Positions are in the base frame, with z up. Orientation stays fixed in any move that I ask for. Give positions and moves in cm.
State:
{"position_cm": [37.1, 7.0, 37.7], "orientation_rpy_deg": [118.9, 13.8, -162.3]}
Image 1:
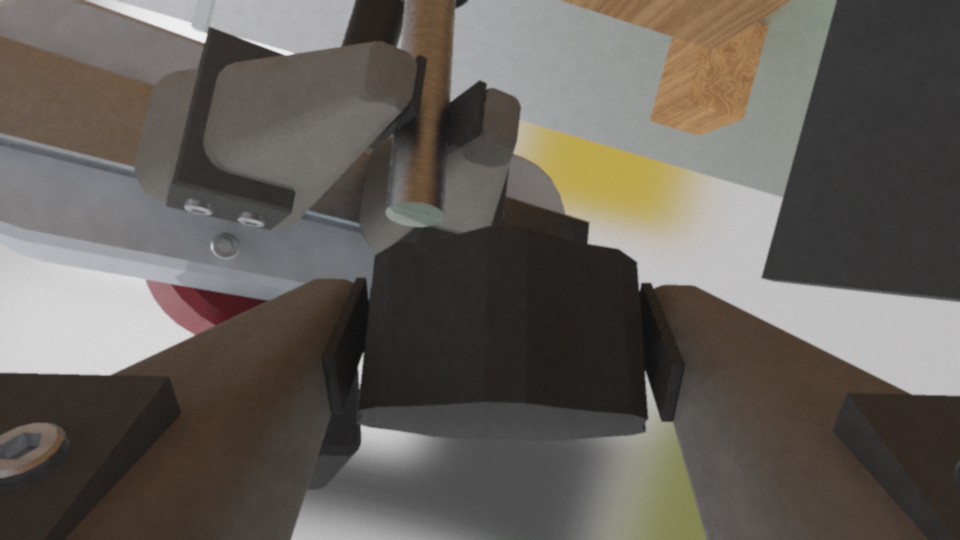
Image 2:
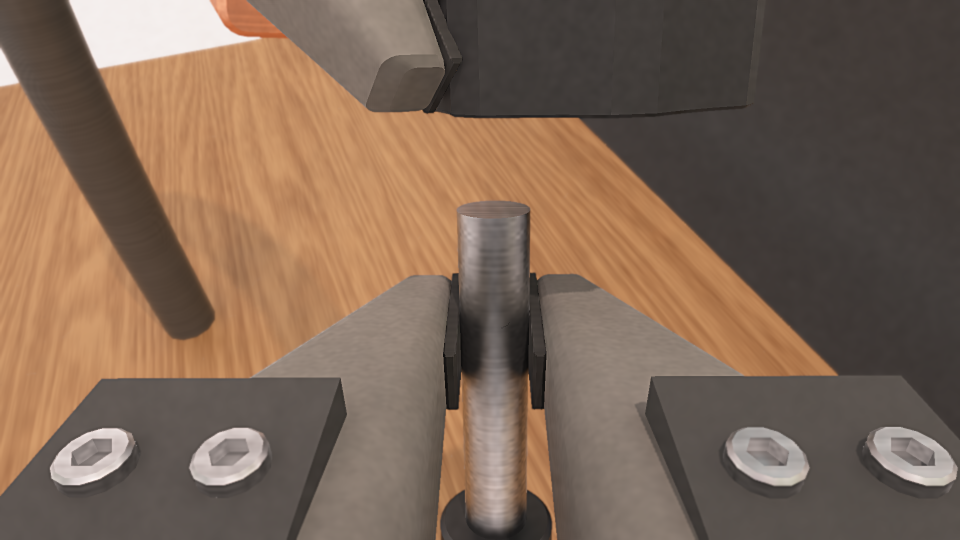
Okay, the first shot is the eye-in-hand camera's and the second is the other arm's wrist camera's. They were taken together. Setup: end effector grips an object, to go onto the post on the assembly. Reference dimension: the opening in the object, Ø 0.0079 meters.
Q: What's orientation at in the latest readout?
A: [118.9, 13.8, -162.3]
